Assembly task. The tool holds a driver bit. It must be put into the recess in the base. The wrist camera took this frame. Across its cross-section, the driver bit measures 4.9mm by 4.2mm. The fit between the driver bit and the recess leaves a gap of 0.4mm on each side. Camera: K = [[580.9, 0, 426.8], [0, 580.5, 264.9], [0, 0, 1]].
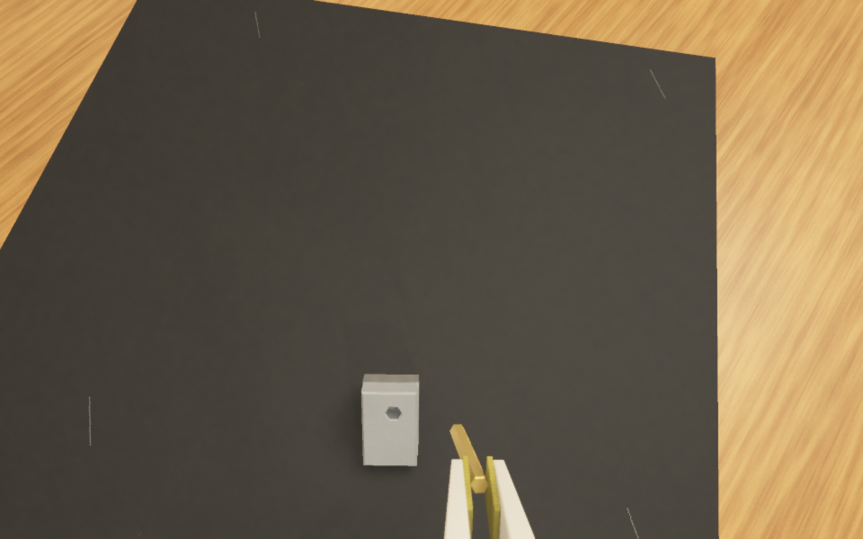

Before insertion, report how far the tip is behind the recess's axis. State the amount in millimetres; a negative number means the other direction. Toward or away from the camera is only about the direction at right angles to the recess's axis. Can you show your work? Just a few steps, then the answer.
Tip at (457, 430), recess at (393, 413)
Gap along the axis ≈ 25.5 mm
Pushed straight in, it lands at (454, 390)
Its miss has a component of 24.8 px toward the viewer
Scale that way ≈ 2.46 px/mm
Offset = 24.8 / 2.46 = 10.1 mm
Answer: -10.1

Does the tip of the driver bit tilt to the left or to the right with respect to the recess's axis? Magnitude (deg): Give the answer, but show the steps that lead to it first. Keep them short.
Tip at (457, 430)
30 mm back along its center line: (472, 468)
If it were straight, that would be at (461, 493)
The difference has a component of 10.1 px to the right
At about 3.76 px/mm, that's 10.1 / 3.76 = 2.7 mm
Its tail end leans asin(2.7 / 30) = 5° that way, so its tip points to the left
Answer: 5° left

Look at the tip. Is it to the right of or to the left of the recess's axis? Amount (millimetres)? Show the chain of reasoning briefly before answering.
Tip at (457, 430), recess at (393, 413)
Gap along the axis ≈ 25.5 mm
Pushed straight in, it lands at (454, 390)
Its miss has a component of 60.3 px to the right
Scale that way ≈ 2.77 px/mm
Offset = 60.3 / 2.77 = 21.8 mm
Answer: 21.8 mm right

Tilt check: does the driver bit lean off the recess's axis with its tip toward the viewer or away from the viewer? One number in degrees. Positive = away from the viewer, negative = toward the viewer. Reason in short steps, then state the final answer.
If it were straight, the driver bit would be seen about 33° from end-on
It's seen about 20° from end-on
Its tail end leans 33 - 20 = 13° toward the viewer, so its tip points away from the viewer
Answer: 13

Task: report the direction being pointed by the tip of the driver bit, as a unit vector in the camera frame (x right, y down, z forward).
[-0.09, -0.05, 0.99]

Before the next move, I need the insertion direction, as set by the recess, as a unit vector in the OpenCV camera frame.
[0.01, -0.29, 0.96]
